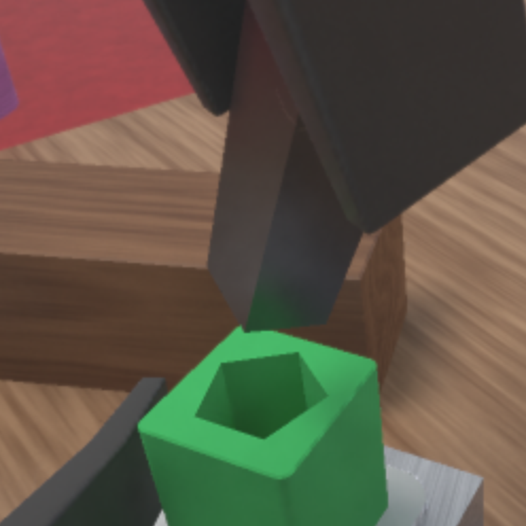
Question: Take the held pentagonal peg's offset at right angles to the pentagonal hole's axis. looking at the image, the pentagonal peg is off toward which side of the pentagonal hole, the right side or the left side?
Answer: the right side

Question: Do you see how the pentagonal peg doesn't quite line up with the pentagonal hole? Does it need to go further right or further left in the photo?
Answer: It needs to go further left.

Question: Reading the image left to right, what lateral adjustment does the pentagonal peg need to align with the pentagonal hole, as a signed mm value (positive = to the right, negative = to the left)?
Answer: -5.0 mm

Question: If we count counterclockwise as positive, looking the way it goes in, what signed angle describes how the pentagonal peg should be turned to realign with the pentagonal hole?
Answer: 28.7°

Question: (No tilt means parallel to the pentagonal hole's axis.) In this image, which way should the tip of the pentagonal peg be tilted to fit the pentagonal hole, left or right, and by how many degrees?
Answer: Right, 11.2 degrees

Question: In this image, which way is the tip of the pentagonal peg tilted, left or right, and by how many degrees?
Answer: Left, 11.2 degrees

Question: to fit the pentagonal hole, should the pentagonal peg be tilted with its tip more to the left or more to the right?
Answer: right

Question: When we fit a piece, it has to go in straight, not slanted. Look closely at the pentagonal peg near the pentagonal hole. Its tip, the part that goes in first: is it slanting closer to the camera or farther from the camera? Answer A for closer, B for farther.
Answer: B

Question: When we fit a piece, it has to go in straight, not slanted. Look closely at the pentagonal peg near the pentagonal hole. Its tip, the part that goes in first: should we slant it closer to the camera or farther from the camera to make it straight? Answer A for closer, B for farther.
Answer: A

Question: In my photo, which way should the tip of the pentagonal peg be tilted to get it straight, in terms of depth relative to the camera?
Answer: Toward the camera

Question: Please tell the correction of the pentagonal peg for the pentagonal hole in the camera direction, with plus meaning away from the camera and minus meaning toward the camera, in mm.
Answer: +4.3 mm

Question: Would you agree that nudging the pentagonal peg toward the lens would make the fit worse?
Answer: Yes

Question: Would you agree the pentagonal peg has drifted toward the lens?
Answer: Yes
